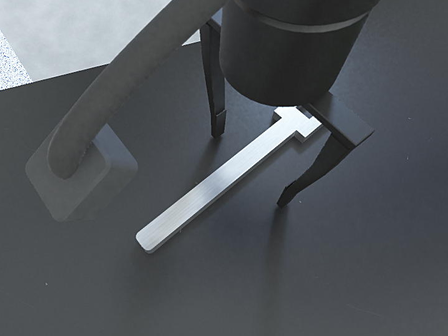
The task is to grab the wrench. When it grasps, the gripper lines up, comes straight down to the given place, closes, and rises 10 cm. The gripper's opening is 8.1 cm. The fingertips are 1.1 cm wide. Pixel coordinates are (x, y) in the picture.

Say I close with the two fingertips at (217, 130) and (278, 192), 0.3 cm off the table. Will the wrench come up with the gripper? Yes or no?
Yes
